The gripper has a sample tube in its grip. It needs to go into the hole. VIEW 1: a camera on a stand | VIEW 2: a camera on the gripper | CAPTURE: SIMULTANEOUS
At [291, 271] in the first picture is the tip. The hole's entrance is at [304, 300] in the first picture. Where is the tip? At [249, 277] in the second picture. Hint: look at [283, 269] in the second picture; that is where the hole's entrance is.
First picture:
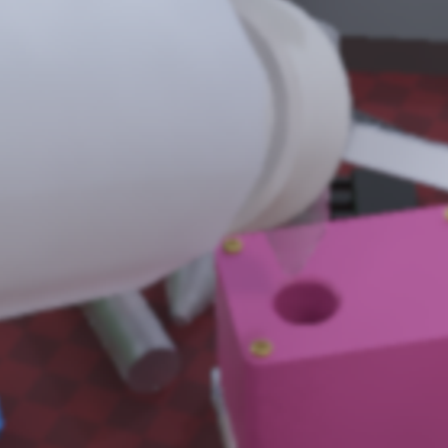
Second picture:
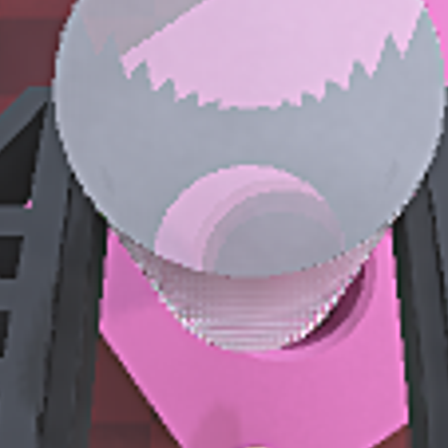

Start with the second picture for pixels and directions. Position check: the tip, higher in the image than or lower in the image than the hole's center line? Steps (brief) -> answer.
Tip at [249, 277], hole at [283, 269]
Gap along the axis ≈ 11.2 mm
Pushed straight in, it lands at [251, 279]
Its miss has a component of 10.4 px toward the bottom of the picture
Scale that way ≈ 8.32 px/mm
Offset = 10.4 / 8.32 = 1.2 mm
=> lower

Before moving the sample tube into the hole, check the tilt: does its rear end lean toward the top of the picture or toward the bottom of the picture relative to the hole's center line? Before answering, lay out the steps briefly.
Tip at [249, 277]
50 mm back along its center line: [249, 196]
If it were straight, that would be at [237, 262]
The difference has a component of 65.7 px toward the top of the picture
At about 14.11 px/mm, that's 65.7 / 14.11 = 4.7 mm
Its rear end leans asin(4.7 / 50) = 5° that way, so its tip points toward the bottom of the picture
=> up

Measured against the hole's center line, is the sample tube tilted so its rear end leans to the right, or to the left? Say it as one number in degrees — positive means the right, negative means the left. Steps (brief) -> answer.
Tip at [249, 277]
50 mm back along its center line: [249, 196]
If it were straight, that would be at [237, 262]
The difference has a component of 12.0 px to the right
At about 14.37 px/mm, that's 12.0 / 14.37 = 0.8 mm
Its rear end leans asin(0.8 / 50) = 1° that way, so its tip points to the left
=> 1

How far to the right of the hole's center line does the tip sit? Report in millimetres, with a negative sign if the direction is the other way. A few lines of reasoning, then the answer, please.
Tip at [249, 277], hole at [283, 269]
Gap along the axis ≈ 11.2 mm
Pushed straight in, it lands at [251, 279]
Its miss has a component of 31.8 px to the left
Scale that way ≈ 8.49 px/mm
Offset = 31.8 / 8.49 = 3.7 mm
=> -3.7

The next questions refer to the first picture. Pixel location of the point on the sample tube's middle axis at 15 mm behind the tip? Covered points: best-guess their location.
[293, 229]

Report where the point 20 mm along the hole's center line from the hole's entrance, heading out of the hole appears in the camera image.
[304, 249]

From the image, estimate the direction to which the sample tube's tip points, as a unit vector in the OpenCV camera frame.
[-0.05, 0.82, 0.56]

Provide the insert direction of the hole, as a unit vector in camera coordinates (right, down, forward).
[0.00, 0.78, 0.63]

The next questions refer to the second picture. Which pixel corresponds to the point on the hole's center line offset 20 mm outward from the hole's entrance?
[285, 263]

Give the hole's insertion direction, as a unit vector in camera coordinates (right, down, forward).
[0.02, 0.27, 0.96]

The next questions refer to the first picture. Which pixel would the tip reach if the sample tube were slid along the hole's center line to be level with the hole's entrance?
[291, 299]

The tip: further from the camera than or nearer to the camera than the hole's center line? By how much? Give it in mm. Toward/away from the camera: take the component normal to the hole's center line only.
further, 0.3 mm
